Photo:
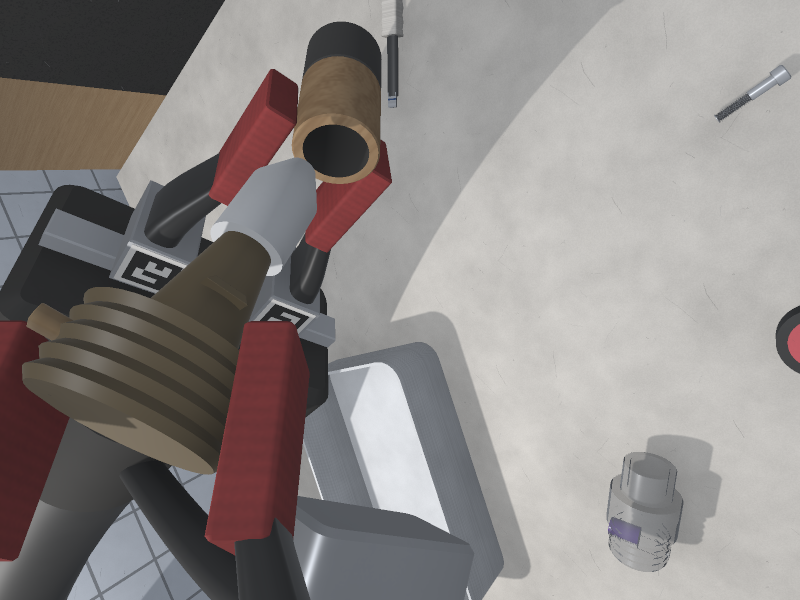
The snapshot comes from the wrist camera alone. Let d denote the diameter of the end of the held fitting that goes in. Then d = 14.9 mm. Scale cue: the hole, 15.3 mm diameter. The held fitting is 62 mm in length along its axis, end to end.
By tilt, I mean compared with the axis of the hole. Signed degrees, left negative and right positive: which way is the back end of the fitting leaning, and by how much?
-20°
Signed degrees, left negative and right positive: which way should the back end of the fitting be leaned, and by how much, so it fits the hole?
+20°
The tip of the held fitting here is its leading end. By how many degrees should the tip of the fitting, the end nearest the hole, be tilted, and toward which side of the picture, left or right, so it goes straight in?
20° to the left
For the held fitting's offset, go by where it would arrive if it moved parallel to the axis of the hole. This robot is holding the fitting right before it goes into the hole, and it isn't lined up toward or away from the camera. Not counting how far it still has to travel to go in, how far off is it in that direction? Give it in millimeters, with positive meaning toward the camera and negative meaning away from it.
+2 mm
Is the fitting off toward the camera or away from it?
toward
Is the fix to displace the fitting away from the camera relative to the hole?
Yes
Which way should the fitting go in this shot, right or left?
It should go right.
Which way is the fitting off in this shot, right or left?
It's off to the left.
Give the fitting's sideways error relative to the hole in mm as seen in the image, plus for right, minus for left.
-7 mm
